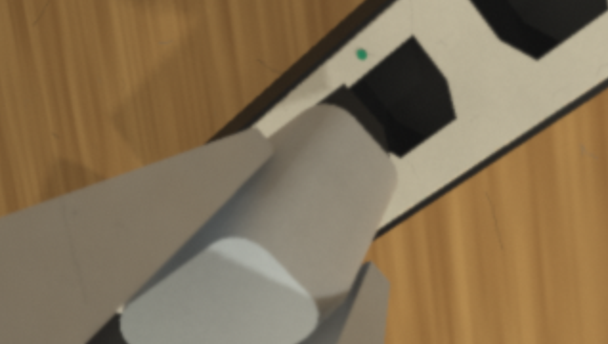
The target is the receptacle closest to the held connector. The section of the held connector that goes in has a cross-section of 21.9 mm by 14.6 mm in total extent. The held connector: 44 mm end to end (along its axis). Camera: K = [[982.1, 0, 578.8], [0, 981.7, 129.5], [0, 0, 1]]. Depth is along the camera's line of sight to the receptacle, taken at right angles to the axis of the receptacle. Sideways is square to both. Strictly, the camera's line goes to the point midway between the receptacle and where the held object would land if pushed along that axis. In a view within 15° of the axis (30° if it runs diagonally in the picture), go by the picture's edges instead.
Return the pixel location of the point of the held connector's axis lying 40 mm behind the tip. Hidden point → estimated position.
x=230, y=302
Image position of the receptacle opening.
x=400, y=103
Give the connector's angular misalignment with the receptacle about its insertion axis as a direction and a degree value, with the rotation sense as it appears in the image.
clockwise 3 deg
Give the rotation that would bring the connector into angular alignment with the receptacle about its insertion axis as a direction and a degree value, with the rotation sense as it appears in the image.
anticlockwise 3 deg
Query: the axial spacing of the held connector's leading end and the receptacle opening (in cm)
2.04 cm
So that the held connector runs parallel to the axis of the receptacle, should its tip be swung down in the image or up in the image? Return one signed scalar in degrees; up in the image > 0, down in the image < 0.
-11
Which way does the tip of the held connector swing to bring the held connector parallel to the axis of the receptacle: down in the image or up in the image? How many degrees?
down, 11°
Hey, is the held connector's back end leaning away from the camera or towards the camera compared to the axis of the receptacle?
towards
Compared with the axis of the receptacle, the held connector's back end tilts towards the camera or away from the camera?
towards
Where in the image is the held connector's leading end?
x=324, y=157
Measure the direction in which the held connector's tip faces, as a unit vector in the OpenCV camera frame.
[0.04, -0.40, 0.92]
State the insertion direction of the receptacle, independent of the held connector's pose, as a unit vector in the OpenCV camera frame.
[0.40, -0.41, 0.82]
